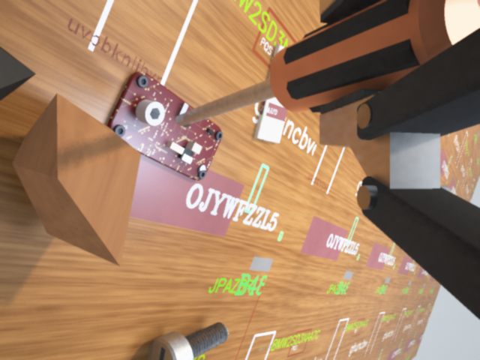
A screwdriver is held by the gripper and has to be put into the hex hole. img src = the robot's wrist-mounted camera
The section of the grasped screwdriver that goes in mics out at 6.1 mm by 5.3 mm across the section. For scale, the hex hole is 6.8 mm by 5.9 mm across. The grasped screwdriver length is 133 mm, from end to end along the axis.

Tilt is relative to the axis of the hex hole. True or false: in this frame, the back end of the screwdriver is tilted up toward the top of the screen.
True

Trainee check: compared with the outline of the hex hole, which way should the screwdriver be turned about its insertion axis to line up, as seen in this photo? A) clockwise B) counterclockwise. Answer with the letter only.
A

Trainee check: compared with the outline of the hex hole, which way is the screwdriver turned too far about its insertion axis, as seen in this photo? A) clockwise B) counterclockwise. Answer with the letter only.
B

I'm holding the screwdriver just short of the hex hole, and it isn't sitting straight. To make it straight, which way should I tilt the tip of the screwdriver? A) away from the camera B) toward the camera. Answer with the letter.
B
